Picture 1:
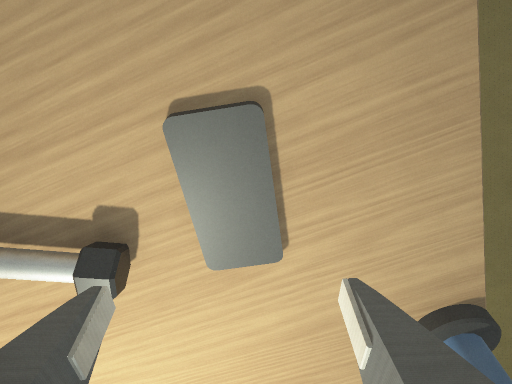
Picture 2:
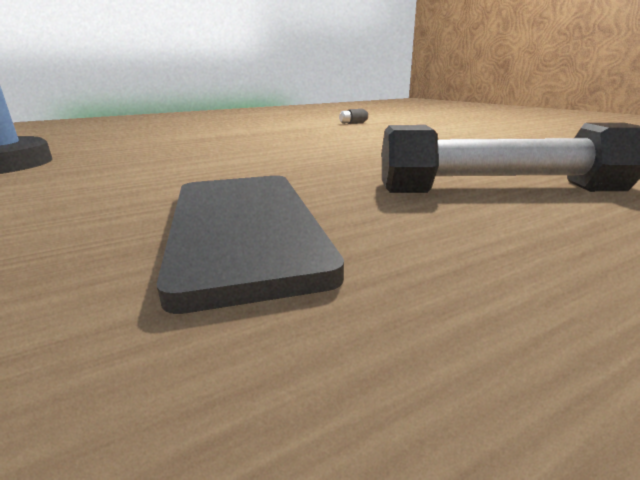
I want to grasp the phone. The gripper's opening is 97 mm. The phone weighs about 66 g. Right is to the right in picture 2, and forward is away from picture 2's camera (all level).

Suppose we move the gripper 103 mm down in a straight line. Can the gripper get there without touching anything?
Yes.
